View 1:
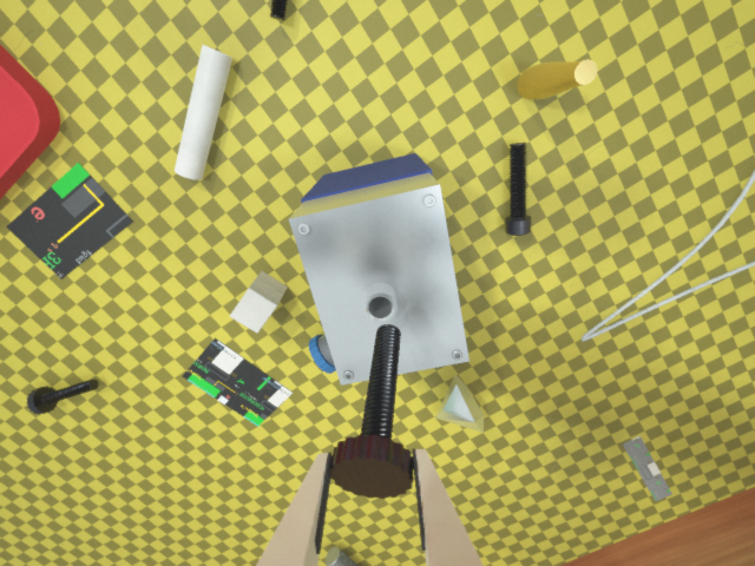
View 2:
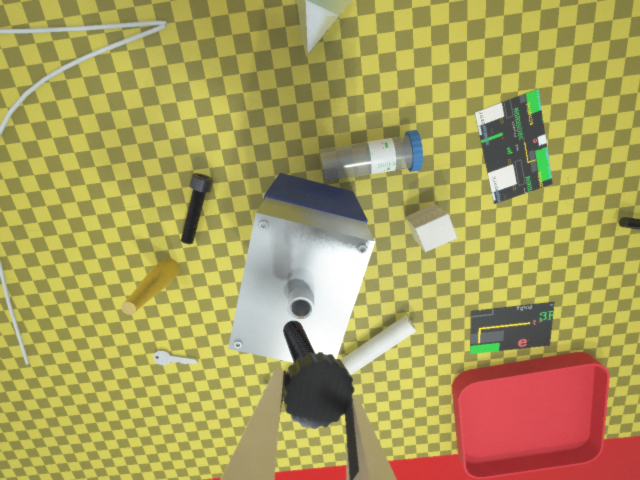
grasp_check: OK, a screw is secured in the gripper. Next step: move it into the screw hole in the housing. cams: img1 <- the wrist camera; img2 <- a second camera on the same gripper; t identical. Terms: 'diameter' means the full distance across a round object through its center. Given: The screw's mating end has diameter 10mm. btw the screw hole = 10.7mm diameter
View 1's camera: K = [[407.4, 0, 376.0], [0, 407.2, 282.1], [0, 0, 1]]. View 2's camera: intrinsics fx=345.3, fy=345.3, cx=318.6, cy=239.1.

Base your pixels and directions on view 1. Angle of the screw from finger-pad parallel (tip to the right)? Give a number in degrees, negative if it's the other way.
7
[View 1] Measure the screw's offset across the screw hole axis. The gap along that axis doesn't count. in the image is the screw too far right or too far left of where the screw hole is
too far right
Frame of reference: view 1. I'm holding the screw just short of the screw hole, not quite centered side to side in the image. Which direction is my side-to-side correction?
Leftward.
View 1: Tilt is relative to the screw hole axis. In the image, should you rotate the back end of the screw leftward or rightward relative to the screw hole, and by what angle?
Rightward, 7°
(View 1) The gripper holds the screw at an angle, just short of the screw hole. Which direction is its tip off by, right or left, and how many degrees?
Right, 7 degrees
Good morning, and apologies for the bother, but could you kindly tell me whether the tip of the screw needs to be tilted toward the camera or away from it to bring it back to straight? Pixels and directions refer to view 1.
Away
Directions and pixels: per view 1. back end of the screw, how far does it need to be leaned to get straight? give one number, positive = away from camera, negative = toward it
-16°
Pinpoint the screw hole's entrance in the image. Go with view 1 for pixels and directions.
(380, 308)
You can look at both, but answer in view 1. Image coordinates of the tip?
(388, 332)
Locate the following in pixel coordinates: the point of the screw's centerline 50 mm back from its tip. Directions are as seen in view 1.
(373, 452)
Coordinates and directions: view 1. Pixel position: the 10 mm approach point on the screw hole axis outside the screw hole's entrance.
(380, 319)
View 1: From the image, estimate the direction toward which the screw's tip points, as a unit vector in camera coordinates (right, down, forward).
[0.11, -0.62, 0.77]
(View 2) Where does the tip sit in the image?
(292, 329)
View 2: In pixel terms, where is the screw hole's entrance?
(300, 309)
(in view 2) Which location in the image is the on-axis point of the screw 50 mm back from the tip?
(314, 382)
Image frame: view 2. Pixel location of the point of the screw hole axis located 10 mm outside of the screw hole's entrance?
(299, 319)
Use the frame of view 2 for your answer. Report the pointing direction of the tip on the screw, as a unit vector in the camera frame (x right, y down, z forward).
[-0.23, -0.12, 0.97]
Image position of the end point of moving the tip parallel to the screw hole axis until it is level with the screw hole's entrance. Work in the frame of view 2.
(295, 307)
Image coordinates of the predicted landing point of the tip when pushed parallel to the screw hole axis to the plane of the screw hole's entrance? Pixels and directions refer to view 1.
(387, 308)
